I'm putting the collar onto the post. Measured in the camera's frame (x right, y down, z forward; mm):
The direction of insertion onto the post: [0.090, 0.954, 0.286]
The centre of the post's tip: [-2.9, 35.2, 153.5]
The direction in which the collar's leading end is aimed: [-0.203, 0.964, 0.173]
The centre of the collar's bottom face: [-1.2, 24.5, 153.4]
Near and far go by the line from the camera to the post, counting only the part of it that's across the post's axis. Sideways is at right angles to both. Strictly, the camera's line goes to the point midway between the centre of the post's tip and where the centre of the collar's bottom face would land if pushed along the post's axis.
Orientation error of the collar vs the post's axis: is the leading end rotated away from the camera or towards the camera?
towards
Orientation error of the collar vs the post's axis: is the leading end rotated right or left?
left
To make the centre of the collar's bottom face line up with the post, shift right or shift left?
left
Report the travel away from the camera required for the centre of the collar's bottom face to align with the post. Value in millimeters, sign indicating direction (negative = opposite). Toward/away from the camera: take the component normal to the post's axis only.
-2.8
